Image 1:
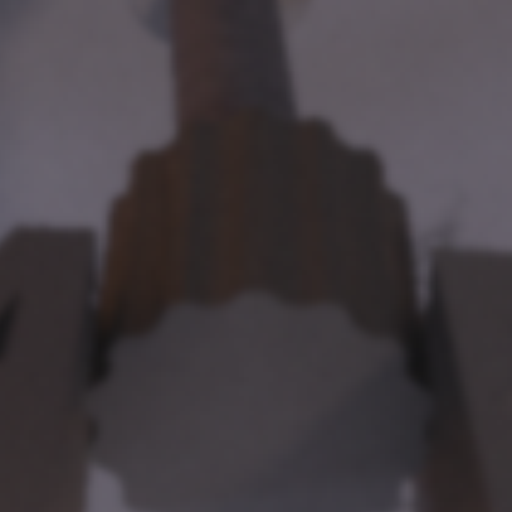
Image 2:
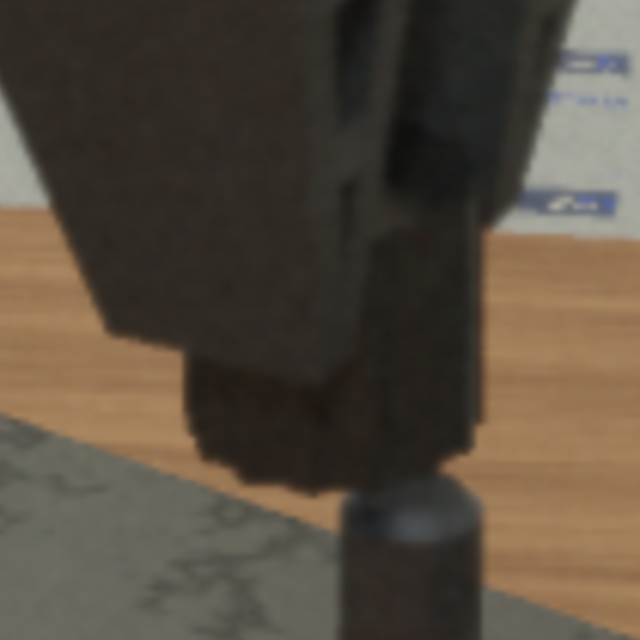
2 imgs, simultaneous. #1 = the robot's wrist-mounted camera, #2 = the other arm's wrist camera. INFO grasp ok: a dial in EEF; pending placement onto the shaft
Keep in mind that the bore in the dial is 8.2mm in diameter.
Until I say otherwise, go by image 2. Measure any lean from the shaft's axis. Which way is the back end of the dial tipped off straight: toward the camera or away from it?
The back end is tipped toward the camera.
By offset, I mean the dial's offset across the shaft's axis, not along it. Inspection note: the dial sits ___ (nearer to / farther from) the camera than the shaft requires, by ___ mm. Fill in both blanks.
Farther from, 2.0 mm
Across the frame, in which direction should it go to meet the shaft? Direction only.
right
